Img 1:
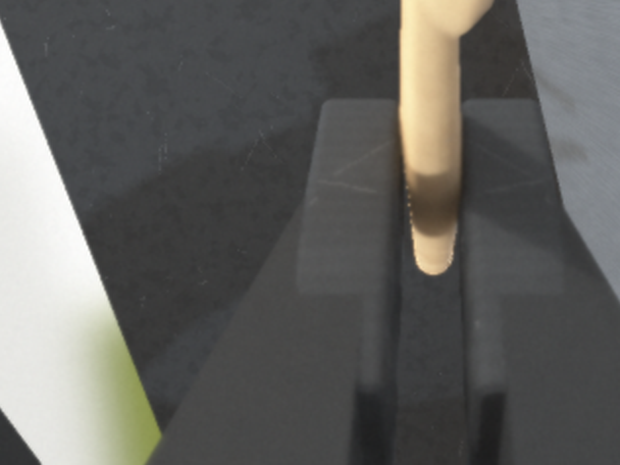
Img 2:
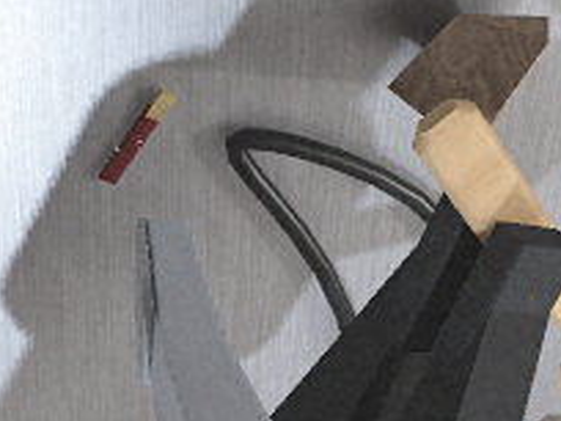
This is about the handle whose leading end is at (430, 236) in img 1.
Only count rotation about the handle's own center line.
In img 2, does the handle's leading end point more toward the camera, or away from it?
Toward
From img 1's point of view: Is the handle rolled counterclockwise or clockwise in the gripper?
Counterclockwise
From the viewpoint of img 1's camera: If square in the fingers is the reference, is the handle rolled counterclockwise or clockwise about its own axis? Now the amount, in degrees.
7 degrees counterclockwise
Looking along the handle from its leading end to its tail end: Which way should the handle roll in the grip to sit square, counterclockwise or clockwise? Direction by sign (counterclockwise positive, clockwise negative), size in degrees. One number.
7
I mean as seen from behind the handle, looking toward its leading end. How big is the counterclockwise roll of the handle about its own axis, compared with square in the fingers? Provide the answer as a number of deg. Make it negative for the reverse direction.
7
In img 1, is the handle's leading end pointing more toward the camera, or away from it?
Away
